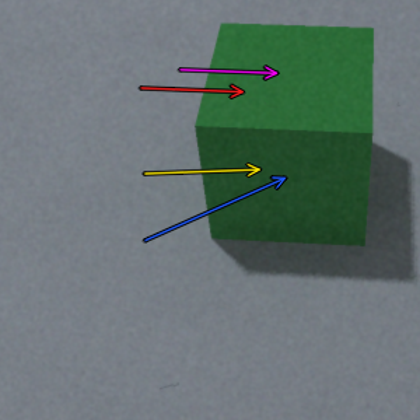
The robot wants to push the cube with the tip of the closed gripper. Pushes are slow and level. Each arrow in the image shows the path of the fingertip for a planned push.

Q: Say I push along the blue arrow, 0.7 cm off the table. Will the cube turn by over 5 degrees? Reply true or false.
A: true
